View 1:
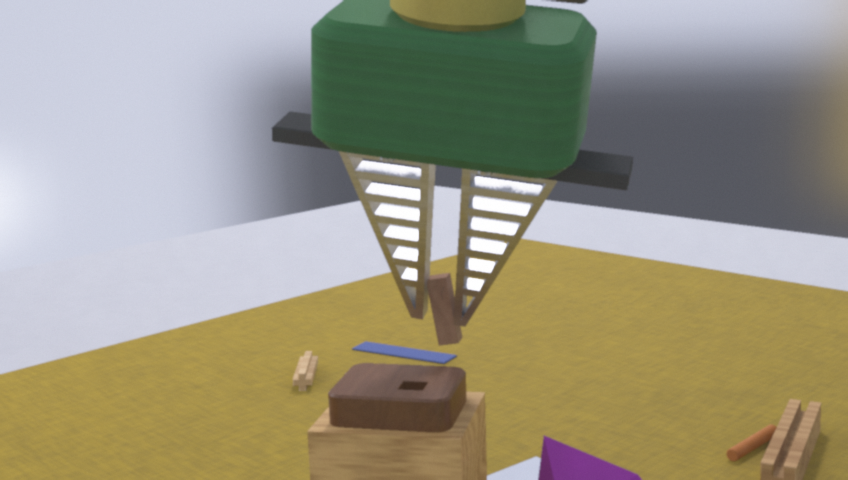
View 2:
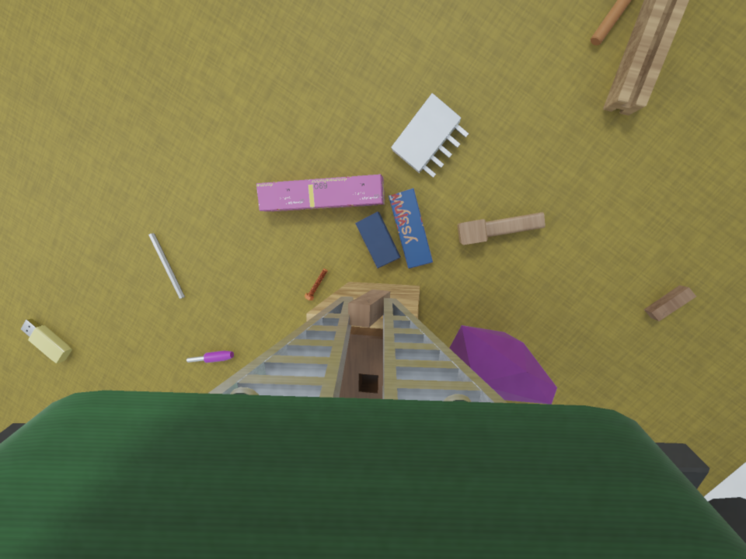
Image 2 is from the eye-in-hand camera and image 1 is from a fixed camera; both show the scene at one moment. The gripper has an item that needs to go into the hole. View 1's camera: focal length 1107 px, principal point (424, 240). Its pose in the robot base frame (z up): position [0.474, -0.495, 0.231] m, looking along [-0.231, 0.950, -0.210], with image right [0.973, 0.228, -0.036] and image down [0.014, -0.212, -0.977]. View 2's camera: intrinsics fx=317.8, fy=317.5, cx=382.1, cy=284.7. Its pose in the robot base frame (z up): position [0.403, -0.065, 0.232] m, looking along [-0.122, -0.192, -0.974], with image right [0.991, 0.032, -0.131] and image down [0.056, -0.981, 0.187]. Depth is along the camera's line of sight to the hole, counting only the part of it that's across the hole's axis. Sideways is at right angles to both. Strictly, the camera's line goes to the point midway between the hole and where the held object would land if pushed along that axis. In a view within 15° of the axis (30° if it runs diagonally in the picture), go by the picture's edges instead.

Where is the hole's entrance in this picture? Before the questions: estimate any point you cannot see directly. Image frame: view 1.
(413, 385)
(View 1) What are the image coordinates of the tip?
(450, 341)
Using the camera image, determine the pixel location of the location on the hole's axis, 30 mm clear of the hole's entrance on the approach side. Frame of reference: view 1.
(409, 303)
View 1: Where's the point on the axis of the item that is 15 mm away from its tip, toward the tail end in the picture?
(443, 304)
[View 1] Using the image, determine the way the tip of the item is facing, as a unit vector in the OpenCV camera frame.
[0.19, 0.97, 0.16]
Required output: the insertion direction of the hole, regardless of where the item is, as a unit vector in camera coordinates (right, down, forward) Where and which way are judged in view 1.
[0.04, 0.98, 0.21]
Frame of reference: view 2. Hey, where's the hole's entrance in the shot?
(368, 383)
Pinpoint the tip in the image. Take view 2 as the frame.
(380, 299)
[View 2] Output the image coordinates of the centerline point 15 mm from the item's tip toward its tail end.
(369, 307)
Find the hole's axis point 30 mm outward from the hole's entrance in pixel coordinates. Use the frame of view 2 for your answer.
(353, 423)
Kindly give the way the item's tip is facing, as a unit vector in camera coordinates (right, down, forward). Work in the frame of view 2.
[0.29, -0.17, 0.94]
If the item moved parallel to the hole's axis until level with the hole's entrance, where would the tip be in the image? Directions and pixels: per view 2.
(382, 297)
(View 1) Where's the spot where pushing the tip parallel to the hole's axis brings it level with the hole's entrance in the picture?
(451, 350)
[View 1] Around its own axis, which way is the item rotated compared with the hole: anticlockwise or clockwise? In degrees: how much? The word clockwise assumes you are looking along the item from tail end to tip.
0 deg
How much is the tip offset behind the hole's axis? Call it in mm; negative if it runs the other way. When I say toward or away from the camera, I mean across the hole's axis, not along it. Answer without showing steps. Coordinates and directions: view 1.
38.6
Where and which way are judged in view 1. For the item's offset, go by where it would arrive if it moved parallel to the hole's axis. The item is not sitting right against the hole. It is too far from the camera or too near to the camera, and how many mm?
Too far from the camera, by 38.6 mm.
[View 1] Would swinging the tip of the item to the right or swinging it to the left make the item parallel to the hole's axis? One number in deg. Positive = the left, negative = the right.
9
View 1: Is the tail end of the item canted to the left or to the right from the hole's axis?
left
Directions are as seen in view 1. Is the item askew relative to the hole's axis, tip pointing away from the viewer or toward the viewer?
toward
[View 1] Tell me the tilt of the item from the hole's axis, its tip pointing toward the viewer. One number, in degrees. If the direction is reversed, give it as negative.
3
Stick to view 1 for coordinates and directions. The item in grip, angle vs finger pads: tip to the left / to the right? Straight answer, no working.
right
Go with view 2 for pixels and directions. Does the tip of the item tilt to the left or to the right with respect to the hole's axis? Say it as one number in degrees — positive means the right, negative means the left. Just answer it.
9
